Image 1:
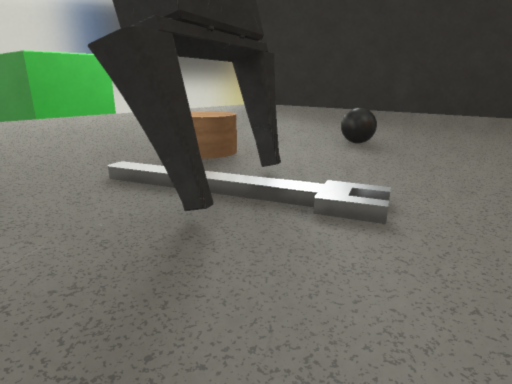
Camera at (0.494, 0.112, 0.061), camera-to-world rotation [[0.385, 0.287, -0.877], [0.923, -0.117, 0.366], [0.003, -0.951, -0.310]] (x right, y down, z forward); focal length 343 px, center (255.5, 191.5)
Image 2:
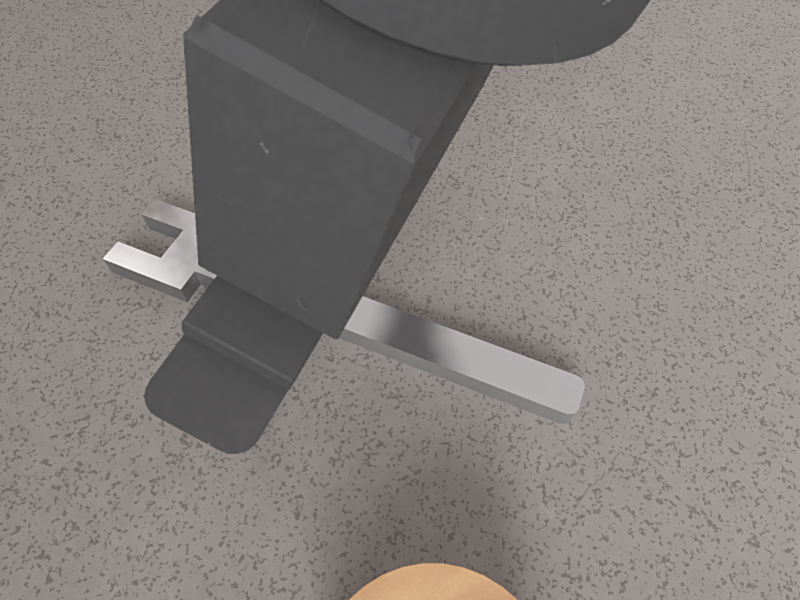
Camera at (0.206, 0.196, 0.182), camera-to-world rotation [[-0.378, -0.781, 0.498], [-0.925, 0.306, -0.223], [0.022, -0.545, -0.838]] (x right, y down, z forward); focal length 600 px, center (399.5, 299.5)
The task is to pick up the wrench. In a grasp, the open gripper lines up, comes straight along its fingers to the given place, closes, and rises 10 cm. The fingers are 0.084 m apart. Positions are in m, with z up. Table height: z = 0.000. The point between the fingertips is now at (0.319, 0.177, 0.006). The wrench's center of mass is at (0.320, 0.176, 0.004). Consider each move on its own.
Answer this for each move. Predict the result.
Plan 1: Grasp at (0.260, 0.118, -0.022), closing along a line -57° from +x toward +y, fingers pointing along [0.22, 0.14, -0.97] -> A finger hits the table on the way in.
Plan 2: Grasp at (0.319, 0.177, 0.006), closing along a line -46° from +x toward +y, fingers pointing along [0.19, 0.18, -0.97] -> It's held firmly, and lifts cleanly.
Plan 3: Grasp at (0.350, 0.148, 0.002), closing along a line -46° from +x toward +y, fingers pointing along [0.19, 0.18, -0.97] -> A finger hits the wrench on the way in.
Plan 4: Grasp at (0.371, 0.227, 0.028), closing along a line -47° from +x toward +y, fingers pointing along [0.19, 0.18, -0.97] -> The fingers miss it, and close on air.
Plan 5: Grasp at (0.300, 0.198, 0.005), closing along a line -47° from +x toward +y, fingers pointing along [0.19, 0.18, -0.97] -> It's held firmly, and lifts cleanly.
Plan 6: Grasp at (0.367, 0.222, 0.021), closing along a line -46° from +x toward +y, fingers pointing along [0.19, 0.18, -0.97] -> The fingers miss it, and close on air.
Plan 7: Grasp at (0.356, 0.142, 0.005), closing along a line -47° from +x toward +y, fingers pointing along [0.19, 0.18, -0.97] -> A finger hits the wrench on the way in.
